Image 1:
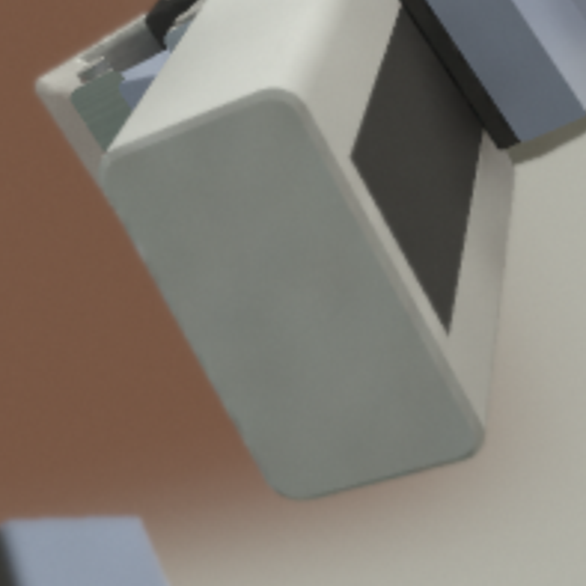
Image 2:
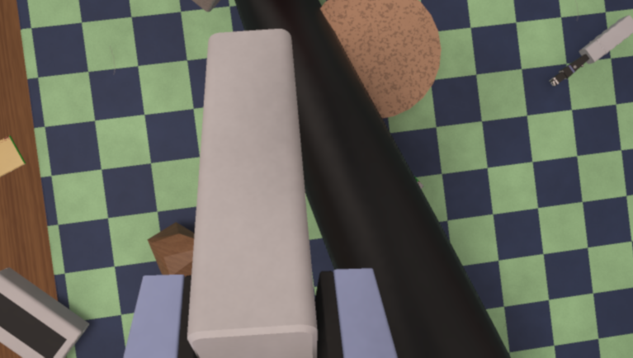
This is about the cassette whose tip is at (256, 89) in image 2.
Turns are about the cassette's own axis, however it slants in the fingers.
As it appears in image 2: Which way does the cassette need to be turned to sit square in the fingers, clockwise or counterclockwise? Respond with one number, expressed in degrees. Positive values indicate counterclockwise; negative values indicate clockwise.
-4
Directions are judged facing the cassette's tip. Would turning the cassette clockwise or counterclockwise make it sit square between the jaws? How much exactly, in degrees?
4 deg counterclockwise
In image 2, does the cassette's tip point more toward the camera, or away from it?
Away
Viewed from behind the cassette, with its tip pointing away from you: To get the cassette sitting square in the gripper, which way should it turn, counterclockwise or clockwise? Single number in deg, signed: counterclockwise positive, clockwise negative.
-4
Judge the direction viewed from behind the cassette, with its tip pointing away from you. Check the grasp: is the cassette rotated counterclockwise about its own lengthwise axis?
Yes
